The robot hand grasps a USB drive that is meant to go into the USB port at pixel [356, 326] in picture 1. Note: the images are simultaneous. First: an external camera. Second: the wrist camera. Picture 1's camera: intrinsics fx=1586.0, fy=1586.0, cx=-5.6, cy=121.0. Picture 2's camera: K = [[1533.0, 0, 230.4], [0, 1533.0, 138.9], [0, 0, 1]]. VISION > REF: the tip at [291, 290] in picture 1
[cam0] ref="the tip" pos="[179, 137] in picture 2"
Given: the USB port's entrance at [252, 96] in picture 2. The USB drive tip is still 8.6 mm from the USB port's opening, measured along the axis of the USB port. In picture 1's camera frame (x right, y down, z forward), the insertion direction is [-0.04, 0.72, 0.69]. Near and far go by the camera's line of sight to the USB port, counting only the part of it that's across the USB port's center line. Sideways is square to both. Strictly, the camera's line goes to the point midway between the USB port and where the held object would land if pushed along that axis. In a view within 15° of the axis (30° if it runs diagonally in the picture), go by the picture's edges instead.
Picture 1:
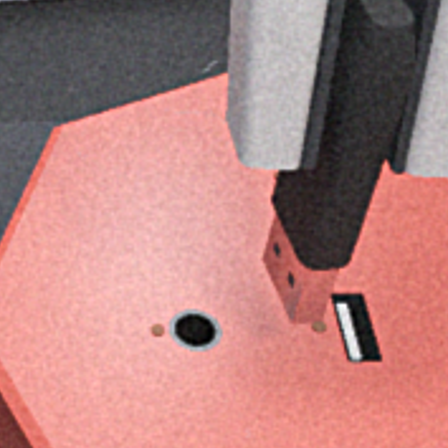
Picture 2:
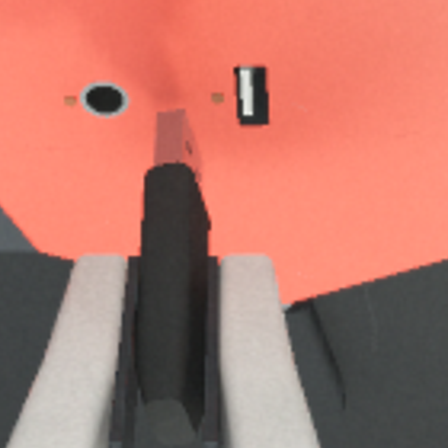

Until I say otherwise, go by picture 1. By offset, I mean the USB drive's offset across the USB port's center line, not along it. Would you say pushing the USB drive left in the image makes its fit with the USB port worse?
Yes

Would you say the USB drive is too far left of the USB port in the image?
Yes

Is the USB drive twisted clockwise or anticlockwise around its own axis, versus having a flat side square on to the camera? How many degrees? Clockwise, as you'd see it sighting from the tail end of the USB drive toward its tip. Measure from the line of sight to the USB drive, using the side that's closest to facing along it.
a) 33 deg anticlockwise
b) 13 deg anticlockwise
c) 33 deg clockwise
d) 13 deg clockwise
a

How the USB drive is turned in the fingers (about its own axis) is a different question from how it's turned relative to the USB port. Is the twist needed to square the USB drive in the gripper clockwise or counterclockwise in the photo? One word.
clockwise

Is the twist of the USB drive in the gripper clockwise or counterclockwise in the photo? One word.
counterclockwise

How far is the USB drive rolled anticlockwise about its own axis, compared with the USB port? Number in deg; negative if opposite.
+10

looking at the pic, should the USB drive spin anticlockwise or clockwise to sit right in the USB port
clockwise

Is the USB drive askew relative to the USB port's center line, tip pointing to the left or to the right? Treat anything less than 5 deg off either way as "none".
none

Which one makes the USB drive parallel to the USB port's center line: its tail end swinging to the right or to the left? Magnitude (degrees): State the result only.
left, 2 deg

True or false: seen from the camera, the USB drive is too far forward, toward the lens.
True

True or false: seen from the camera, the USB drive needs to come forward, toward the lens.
False
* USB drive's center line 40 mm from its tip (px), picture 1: [358, 71]
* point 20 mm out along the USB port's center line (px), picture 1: [385, 230]
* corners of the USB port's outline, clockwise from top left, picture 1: [329, 292], [363, 292], [383, 362], [348, 362]
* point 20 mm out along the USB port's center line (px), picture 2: [249, 190]
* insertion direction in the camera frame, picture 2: [0.03, -0.70, 0.71]
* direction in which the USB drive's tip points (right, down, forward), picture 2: [0.00, -0.70, 0.71]
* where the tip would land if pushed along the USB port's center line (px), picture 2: [182, 99]
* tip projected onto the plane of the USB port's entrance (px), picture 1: [281, 329]

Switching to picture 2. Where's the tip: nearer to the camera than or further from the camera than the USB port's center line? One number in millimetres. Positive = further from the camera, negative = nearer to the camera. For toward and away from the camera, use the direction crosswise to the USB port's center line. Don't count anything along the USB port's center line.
+1.3

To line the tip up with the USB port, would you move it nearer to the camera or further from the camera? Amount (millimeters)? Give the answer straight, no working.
nearer, 1.3 mm
